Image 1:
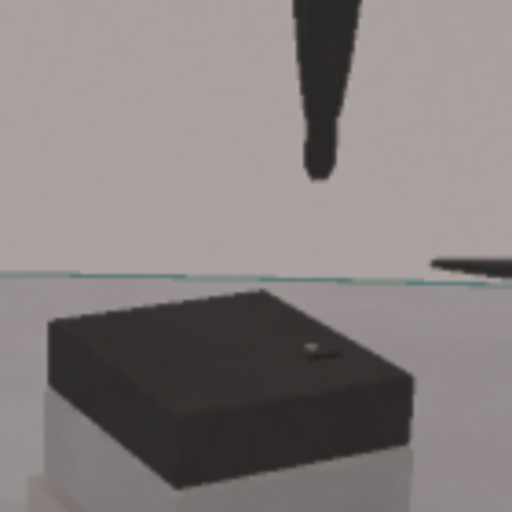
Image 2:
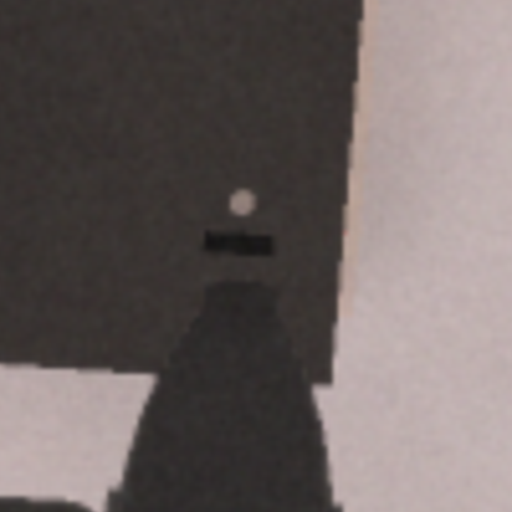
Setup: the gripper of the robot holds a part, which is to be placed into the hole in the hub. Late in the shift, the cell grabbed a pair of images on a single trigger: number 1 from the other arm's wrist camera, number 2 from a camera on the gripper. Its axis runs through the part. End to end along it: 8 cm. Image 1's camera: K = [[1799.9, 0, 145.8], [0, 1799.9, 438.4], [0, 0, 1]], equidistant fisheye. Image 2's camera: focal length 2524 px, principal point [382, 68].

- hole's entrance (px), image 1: [324, 356]
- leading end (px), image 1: [319, 180]
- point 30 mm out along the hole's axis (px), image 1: [334, 169]
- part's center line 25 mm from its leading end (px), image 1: [326, 20]
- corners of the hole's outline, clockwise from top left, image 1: [304, 357], [337, 352], [343, 355], [311, 361]
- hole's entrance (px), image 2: [239, 244]
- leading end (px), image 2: [242, 284]
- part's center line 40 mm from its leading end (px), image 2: [226, 489]
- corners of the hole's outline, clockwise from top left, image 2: [204, 231], [275, 236], [273, 257], [202, 252]
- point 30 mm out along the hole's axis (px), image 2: [229, 360]
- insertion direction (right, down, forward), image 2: [-0.03, -0.21, 0.98]
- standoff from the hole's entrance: 27.0 mm
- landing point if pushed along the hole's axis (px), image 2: [249, 189]
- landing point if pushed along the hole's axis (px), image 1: [310, 346]
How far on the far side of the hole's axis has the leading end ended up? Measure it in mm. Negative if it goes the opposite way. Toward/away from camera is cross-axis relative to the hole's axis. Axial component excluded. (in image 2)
-4.9
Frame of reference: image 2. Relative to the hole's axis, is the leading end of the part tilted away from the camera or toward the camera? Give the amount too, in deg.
0°
